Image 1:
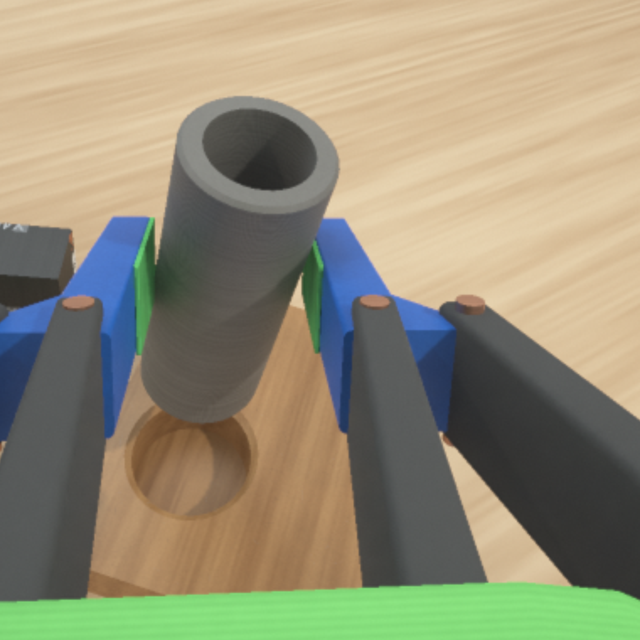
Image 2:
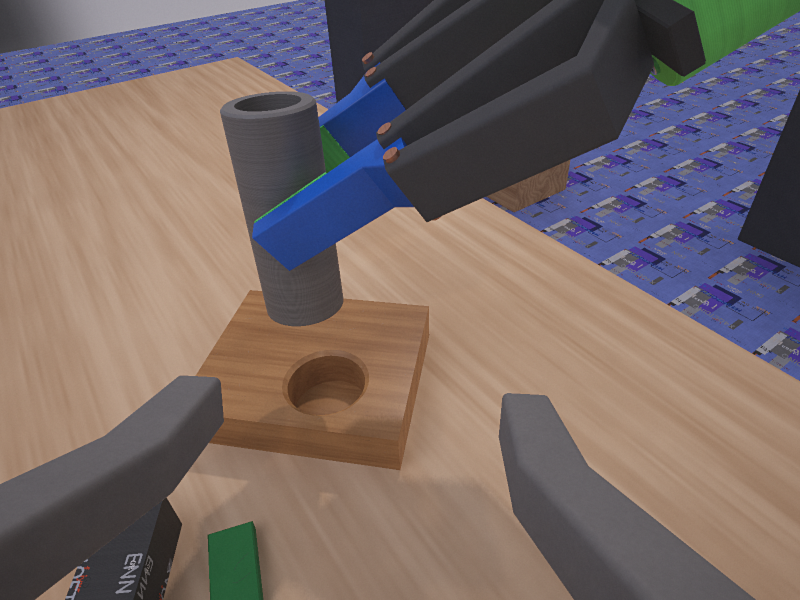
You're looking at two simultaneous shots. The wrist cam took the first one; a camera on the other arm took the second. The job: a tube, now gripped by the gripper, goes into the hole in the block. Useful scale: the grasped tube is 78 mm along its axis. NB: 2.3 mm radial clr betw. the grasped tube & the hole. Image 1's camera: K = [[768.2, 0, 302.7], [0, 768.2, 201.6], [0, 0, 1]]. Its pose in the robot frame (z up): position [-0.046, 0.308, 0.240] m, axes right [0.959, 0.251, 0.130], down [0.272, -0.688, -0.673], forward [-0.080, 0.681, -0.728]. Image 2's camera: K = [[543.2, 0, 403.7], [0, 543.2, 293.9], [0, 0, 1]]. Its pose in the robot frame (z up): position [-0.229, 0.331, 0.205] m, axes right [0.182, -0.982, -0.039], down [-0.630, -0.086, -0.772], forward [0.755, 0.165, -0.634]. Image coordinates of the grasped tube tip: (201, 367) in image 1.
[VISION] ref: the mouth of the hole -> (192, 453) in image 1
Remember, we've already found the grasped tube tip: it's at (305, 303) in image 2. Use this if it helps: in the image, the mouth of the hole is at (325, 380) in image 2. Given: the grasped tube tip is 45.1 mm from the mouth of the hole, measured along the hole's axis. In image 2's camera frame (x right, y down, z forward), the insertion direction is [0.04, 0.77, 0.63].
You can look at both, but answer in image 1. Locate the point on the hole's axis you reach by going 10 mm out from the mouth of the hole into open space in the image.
(193, 437)

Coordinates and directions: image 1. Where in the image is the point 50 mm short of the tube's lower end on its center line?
(234, 244)

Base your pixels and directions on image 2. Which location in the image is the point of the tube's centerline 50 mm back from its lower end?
(283, 185)

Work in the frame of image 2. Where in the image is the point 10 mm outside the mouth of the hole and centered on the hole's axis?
(322, 365)

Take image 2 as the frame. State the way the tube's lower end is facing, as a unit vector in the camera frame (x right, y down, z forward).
[0.05, 0.83, 0.55]

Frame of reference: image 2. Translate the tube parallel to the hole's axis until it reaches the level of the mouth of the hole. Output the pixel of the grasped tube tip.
(320, 379)

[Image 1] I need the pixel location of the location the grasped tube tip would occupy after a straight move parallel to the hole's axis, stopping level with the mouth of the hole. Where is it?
(196, 446)

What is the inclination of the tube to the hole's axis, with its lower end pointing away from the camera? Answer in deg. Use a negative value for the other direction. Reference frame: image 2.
-6

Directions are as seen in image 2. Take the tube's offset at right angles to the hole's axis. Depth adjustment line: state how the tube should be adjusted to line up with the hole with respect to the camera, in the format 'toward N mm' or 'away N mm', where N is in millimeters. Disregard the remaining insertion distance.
toward 1.3 mm

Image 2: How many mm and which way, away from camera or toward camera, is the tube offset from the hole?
1.3 mm away from the camera.

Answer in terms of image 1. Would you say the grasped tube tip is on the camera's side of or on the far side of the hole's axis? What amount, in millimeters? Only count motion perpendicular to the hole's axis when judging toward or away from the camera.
far side, 2.2 mm
